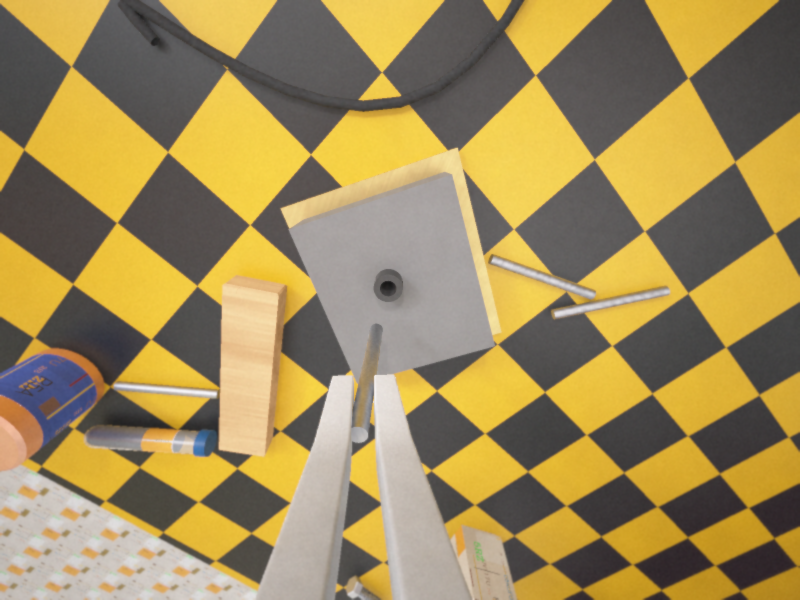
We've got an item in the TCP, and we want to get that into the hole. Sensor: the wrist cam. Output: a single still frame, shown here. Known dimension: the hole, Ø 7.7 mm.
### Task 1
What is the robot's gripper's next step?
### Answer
Shift the item 3.2 mm right and 16.5 mm towards the camera. Then slide it straight in.
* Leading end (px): (376, 329)
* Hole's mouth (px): (388, 288)
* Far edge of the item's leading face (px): (375, 335)
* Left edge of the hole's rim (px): (379, 287)
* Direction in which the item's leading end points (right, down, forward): [0.02, -0.39, 0.92]
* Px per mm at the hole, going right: 2.2
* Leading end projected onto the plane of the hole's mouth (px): (377, 319)
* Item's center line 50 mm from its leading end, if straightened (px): (367, 401)
